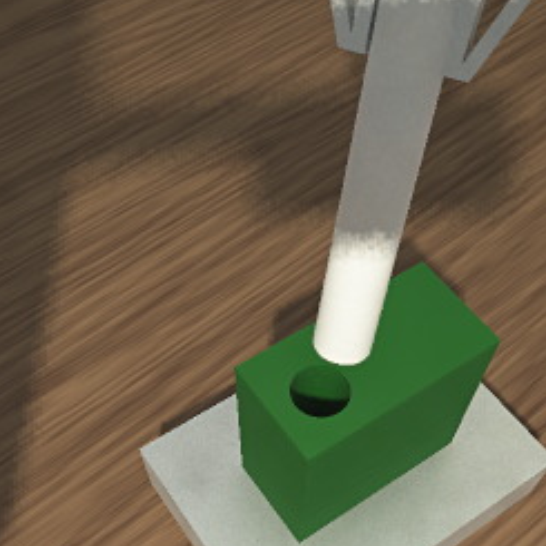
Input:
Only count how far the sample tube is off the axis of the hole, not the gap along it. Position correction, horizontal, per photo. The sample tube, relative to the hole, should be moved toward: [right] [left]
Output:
Left
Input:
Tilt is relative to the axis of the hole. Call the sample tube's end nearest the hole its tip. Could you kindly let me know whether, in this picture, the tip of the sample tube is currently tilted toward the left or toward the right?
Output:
The tip is tilted toward the left.
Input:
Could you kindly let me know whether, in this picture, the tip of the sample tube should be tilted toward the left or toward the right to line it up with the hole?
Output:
The tip should be tilted toward the right.
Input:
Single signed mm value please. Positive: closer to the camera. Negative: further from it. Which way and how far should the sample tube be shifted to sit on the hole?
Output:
5
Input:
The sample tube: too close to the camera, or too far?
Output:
Too far
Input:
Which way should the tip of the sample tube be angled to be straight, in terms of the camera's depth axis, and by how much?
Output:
Away from the camera, 20°
